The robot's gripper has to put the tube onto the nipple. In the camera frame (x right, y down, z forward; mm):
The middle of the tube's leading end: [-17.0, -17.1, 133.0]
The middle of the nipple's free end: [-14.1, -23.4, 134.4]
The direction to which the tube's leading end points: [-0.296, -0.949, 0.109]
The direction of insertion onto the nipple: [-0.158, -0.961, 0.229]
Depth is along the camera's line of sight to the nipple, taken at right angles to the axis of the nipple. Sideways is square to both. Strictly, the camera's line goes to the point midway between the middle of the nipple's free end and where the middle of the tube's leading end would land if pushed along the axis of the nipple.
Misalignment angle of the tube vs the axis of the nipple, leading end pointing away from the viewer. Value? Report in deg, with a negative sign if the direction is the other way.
-6
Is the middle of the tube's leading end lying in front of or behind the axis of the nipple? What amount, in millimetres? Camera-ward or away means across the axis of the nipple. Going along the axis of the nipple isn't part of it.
0.4 mm behind
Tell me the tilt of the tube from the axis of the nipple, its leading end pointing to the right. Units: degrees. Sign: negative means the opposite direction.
-9
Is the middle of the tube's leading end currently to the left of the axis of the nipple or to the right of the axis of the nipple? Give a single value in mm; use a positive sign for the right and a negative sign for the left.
-3.9
